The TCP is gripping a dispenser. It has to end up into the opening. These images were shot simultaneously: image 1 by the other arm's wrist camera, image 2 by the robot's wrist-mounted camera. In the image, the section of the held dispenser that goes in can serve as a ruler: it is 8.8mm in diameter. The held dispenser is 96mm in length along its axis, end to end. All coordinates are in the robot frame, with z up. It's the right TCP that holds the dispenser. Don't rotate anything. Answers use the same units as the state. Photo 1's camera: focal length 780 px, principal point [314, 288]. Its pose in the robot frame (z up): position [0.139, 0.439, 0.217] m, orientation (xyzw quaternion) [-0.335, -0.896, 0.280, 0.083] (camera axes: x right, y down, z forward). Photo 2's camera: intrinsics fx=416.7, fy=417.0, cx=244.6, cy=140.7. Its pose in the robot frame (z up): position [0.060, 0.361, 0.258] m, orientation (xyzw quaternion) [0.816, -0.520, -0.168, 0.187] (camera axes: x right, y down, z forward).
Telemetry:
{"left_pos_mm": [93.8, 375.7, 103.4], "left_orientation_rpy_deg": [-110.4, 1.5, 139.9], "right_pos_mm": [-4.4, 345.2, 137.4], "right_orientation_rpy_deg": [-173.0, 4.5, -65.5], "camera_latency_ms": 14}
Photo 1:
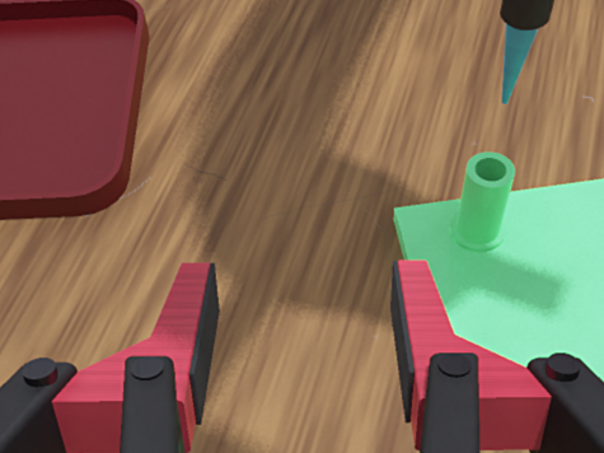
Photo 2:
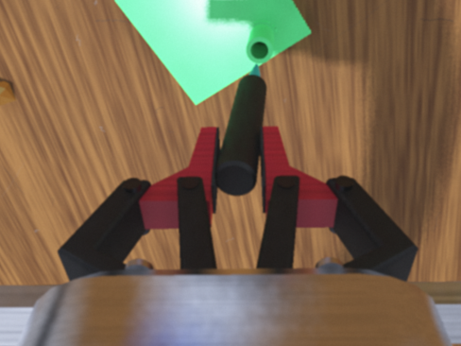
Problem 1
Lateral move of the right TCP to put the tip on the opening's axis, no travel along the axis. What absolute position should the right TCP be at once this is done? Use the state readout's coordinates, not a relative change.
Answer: [-5.3, 344.8, 137.4]
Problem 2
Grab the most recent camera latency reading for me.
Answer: 14 ms
